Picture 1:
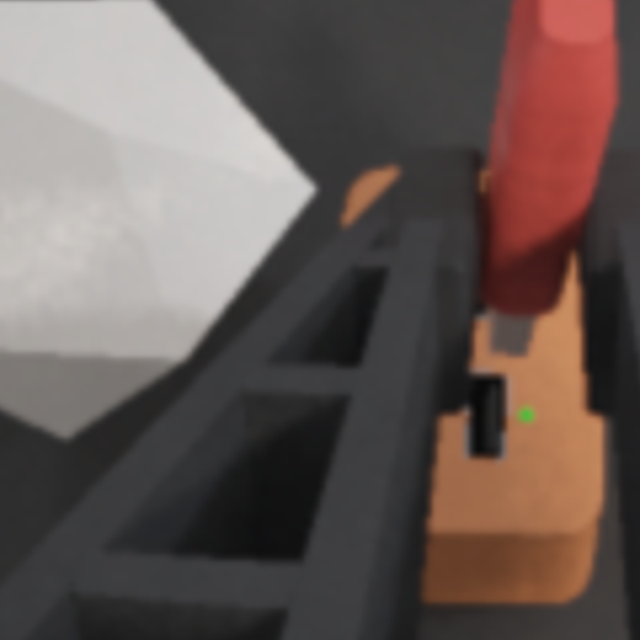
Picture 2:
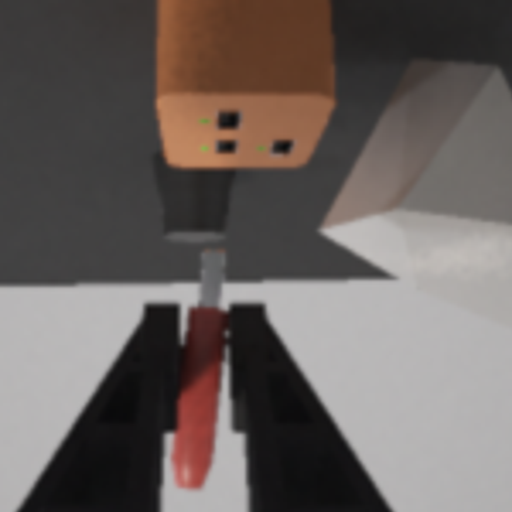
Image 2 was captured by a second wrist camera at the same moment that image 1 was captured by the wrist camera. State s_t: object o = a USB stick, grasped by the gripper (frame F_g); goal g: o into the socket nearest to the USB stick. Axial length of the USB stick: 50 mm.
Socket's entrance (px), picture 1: (486, 415)
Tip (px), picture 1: (508, 310)
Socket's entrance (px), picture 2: (228, 120)
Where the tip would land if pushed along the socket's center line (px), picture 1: (510, 426)
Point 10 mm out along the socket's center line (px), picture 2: (229, 163)

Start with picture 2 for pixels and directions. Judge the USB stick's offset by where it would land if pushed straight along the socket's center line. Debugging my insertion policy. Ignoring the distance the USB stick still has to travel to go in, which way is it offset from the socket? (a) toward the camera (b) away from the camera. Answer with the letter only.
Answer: a

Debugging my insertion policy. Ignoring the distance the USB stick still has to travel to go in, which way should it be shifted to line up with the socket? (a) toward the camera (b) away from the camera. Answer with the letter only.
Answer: b
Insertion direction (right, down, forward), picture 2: [0.00, -0.99, 0.12]
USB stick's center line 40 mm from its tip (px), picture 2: (194, 441)
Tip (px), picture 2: (215, 254)

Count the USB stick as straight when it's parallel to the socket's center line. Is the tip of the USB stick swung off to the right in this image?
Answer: Yes.
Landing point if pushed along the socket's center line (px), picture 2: (214, 118)
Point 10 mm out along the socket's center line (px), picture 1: (485, 381)
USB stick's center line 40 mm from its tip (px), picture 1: (558, 73)
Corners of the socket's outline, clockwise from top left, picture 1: (469, 373), (506, 374), (504, 458), (466, 457)

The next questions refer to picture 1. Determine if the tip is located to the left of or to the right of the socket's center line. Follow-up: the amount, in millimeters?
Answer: Right, 3 mm

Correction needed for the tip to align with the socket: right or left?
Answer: Left

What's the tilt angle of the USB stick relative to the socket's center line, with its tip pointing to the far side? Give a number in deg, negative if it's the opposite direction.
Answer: 0
